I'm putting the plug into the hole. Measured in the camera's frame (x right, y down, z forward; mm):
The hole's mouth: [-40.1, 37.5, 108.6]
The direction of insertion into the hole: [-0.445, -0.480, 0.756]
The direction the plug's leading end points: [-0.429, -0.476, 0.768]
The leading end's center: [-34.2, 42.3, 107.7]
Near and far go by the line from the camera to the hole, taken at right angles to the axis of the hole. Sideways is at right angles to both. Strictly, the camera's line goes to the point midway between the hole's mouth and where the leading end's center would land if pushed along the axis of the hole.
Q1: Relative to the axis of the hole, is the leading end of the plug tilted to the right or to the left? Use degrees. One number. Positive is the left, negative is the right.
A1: -1.1

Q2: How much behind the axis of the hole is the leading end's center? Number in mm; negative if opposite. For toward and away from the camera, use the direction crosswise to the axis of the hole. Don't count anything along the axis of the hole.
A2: +3.4

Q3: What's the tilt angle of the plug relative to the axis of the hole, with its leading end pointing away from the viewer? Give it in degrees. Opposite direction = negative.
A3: +0.5

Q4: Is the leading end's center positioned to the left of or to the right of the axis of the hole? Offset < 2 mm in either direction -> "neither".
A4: right
